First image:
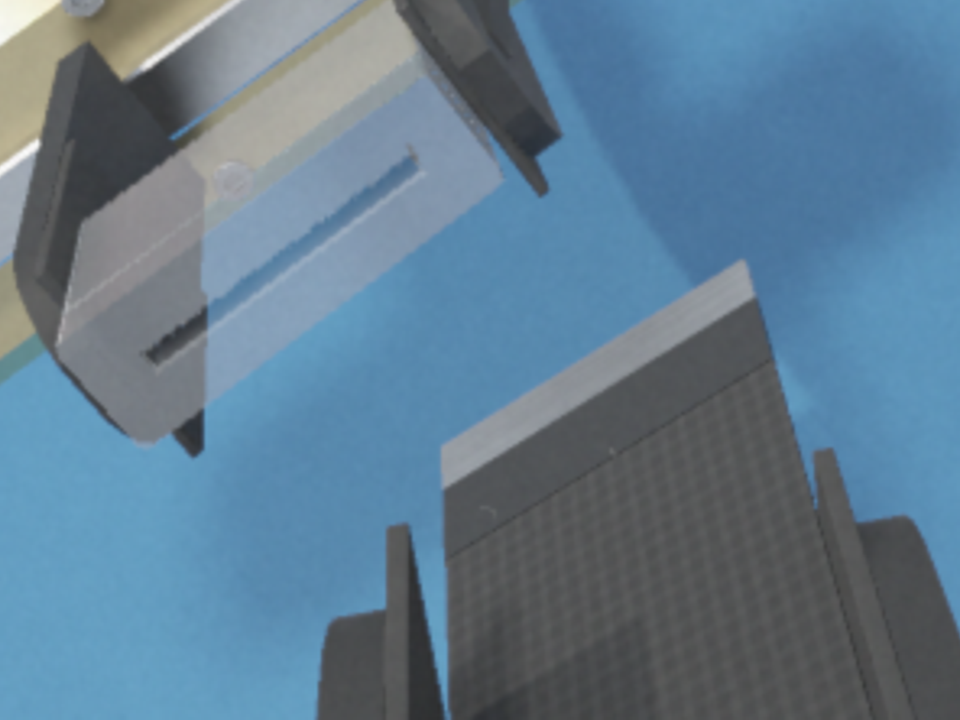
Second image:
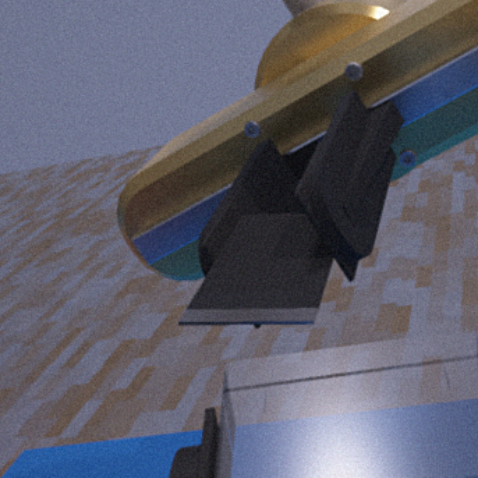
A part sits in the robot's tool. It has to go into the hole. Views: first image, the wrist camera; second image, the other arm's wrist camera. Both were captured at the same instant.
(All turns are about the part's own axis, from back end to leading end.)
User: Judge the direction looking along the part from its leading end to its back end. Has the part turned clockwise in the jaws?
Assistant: yes
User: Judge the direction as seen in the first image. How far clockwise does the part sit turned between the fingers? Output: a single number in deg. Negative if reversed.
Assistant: -27
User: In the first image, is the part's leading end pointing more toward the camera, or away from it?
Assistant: away
